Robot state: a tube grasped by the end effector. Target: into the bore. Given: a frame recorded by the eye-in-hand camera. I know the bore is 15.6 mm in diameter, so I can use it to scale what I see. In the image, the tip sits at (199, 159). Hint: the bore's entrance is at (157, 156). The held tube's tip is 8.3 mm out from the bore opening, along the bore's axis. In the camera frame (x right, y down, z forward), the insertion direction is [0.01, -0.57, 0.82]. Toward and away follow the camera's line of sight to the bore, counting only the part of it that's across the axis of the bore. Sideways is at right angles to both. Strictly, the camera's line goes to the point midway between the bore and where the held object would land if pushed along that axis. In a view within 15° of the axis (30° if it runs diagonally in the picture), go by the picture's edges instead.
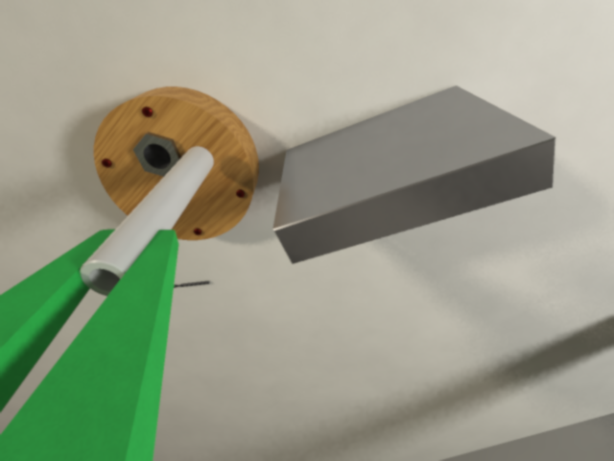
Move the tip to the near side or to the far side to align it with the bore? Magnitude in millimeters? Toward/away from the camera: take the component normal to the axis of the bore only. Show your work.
Tip at (199, 159), bore at (157, 156)
Gap along the axis ≈ 8.3 mm
Pushed straight in, it lands at (204, 154)
Its miss has a component of 32.0 px to the near side
Scale that way ≈ 1.49 px/mm
Offset = 32.0 / 1.49 = 21.5 mm
=> far side, 21.5 mm
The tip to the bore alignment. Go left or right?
left
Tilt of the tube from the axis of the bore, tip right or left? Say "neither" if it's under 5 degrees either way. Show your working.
Tip at (199, 159)
50 mm back along its center line: (165, 203)
If it were straight, that would be at (166, 204)
The difference has a component of 1.4 px left
At about 2.51 px/mm, that's 1.4 / 2.51 = 0.6 mm
Its tail end leans asin(0.6 / 50) = 1° that way, so its tip points right
=> neither
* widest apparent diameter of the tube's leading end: 29 px
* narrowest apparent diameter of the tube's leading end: 24 px
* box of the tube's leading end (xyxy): [186, 146, 213, 172]
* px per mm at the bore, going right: 1.9
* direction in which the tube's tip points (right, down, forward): [0.02, -0.56, 0.83]
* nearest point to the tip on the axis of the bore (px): (151, 162)
